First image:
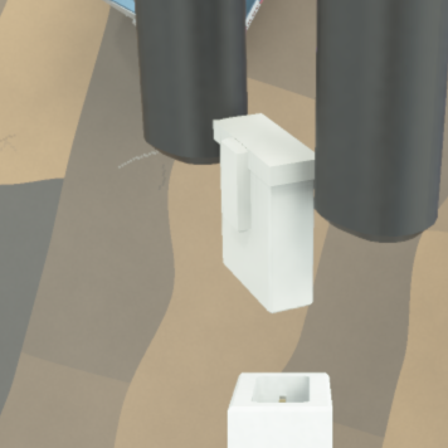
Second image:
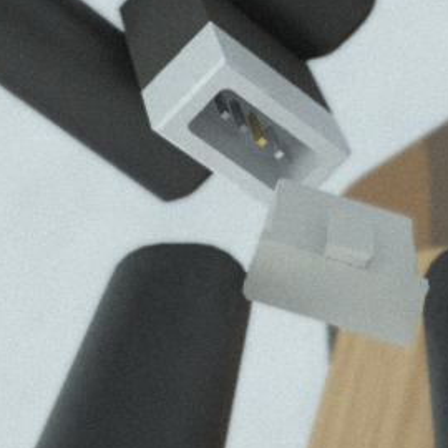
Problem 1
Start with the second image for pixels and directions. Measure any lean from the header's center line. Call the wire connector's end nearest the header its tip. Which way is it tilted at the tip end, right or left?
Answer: right
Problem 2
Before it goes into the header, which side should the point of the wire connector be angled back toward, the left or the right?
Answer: It should be angled back toward the left.
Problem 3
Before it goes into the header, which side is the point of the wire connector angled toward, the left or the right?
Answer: It's angled toward the right.
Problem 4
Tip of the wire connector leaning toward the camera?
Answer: No
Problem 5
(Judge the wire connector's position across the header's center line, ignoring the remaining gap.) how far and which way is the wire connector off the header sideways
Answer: 4 mm right
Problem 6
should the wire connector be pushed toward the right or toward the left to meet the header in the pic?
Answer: toward the left
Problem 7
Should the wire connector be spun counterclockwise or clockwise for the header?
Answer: Clockwise
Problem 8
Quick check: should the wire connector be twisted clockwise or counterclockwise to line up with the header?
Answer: clockwise
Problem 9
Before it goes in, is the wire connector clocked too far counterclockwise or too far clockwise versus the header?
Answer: counterclockwise
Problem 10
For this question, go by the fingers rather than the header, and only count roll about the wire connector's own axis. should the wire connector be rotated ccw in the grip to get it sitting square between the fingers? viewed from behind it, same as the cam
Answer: yes
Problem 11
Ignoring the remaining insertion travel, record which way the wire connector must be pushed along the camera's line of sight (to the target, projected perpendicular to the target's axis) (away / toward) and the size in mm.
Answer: Toward, 5 mm
